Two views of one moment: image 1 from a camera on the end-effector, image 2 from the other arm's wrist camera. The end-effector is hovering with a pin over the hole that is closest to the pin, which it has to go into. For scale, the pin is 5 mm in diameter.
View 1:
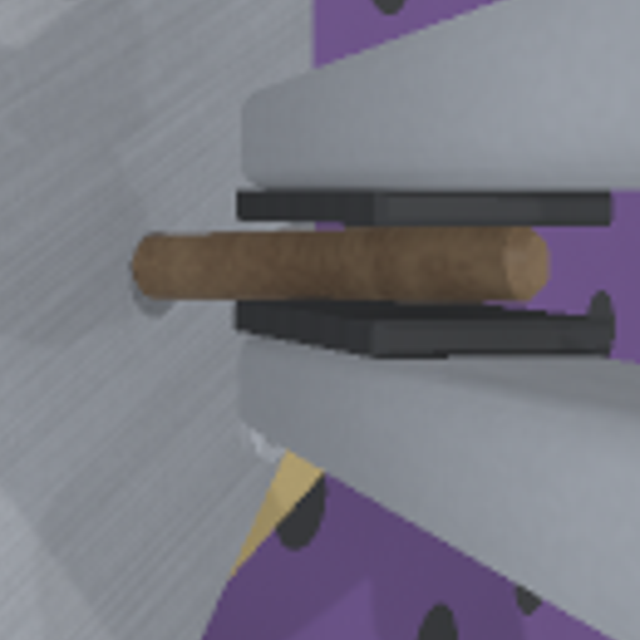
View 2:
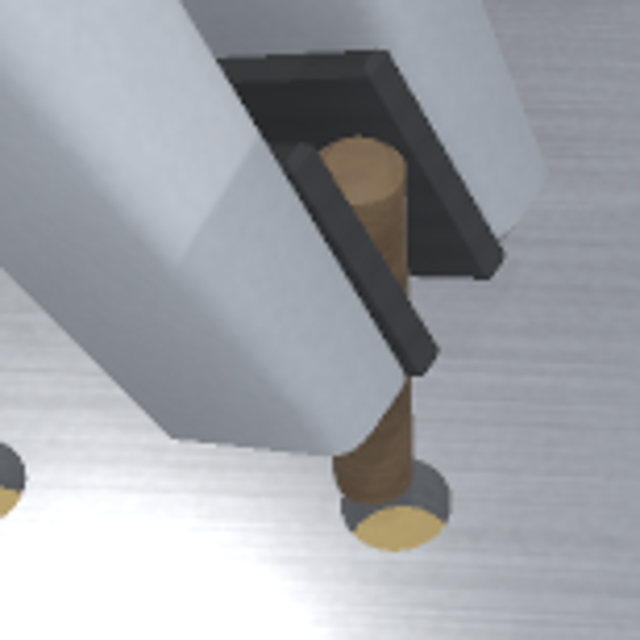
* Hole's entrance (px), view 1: (156, 274)
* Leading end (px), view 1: (144, 266)
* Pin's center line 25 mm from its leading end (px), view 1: (486, 262)
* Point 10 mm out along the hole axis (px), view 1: (275, 282)
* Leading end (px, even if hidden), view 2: (374, 480)
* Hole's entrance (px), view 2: (396, 503)
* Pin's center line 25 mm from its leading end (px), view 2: (359, 197)
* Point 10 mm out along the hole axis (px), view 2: (387, 408)
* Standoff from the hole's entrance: 0.3 mm
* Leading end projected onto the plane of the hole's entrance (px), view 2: (374, 482)
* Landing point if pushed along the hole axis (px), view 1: (141, 266)
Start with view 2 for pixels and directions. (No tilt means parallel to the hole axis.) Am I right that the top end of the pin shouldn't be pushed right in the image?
Yes
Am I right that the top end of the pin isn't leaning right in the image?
No
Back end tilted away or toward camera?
away
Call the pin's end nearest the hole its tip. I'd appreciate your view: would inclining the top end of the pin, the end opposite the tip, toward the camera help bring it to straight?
Yes
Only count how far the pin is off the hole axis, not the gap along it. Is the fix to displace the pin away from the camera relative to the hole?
No
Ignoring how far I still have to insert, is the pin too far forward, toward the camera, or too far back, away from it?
It's too far back.
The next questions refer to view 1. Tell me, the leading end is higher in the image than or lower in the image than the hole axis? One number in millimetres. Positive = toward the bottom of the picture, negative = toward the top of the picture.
-0.5
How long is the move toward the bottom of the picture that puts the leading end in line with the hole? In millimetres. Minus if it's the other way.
0.5
